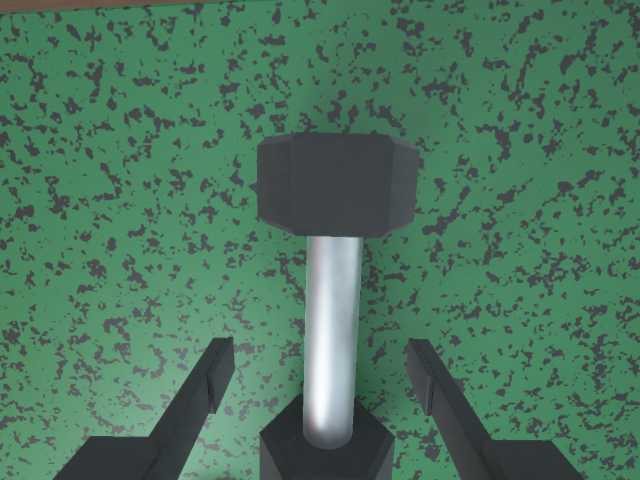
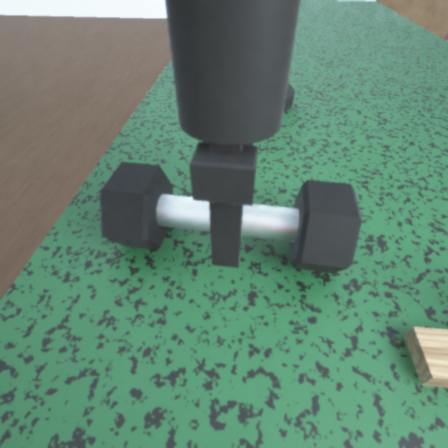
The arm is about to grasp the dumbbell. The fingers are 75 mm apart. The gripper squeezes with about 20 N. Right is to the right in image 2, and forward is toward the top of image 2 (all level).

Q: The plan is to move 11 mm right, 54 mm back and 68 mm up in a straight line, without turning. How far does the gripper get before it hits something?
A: All the way
